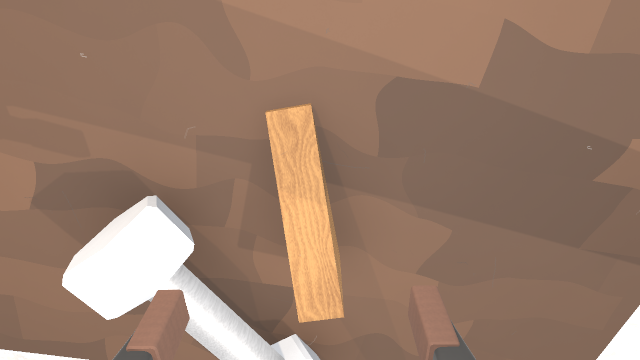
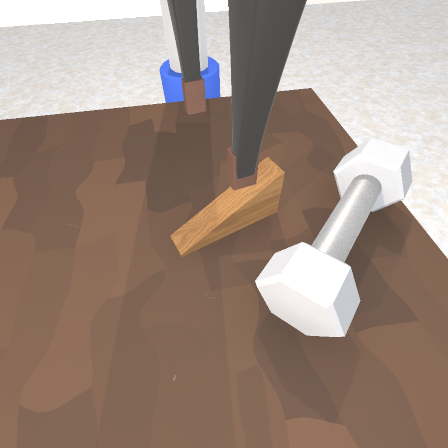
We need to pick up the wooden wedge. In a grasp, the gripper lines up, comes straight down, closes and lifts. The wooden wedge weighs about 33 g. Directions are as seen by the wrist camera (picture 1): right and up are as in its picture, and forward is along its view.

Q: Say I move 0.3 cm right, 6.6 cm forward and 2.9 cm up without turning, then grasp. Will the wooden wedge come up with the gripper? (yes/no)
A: yes
